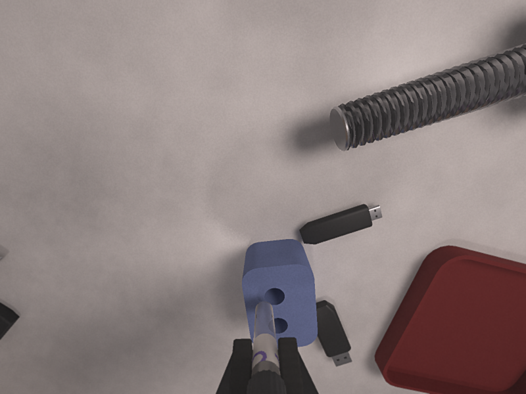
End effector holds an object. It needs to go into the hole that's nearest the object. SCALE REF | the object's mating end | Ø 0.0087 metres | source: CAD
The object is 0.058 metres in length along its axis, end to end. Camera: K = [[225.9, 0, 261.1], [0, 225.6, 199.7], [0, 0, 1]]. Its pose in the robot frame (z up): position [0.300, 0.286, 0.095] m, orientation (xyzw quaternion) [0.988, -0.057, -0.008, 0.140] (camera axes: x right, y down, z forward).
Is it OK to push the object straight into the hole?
Not yet. Tilt the object's rear end 17° away from the viewer, pivoting on its leading end. Move the object 6 mm to the right and 2 mm toward the viewer. Then slide it straight in.
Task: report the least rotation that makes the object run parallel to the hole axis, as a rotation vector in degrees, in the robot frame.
[17, -2, 0]
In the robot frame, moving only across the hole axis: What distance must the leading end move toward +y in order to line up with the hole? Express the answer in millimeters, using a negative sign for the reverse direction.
2
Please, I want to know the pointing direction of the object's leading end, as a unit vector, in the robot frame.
[-0.04, -0.29, -0.96]
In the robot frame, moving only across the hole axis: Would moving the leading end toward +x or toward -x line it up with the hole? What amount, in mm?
+x, 6 mm
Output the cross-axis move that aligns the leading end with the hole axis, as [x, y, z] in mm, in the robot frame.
[5.7, 2.0, 0.0]
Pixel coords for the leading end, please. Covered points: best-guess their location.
(264, 309)
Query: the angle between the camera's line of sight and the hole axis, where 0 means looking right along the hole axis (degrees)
39°
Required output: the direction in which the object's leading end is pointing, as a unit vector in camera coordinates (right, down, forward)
[0.00, 0.02, 1.00]
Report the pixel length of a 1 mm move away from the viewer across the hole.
1.6
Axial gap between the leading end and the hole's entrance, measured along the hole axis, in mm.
6 mm
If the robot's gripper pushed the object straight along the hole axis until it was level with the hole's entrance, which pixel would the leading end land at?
(263, 301)
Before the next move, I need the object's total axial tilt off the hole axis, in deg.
17°
